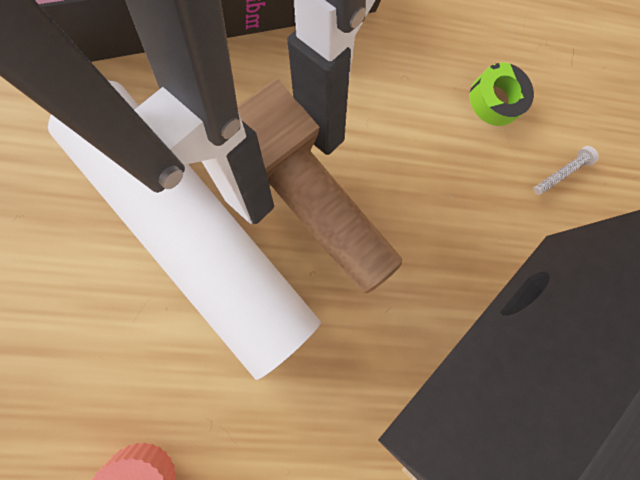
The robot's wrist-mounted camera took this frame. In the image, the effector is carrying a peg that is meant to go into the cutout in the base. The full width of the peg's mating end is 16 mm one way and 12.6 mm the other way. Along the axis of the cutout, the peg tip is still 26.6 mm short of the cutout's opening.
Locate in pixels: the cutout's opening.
[524, 293]
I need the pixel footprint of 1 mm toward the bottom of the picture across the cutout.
3.8
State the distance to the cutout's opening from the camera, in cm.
14.0 cm
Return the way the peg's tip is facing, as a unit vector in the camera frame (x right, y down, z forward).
[0.65, 0.76, -0.02]
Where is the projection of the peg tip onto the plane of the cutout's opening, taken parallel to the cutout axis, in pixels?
[446, 340]
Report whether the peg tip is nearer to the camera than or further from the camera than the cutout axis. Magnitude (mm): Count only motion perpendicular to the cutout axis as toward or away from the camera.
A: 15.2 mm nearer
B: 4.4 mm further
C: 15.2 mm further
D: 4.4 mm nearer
C
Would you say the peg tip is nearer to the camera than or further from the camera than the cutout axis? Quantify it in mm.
15.2 mm further
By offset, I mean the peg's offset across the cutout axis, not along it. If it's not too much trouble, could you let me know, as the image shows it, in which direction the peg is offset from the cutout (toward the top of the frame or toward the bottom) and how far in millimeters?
Toward the bottom of the frame, 24.7 mm
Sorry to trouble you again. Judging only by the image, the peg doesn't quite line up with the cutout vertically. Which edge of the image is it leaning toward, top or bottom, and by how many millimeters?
Bottom, 24.7 mm
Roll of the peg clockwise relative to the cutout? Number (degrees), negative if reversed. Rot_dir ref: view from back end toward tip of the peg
0.0
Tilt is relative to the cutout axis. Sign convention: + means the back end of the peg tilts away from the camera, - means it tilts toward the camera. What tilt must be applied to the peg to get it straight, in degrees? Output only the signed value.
-1.8
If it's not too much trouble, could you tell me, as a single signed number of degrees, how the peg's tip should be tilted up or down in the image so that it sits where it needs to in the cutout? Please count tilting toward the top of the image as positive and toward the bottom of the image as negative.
+4.7°
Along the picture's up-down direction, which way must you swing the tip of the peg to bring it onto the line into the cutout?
Upward
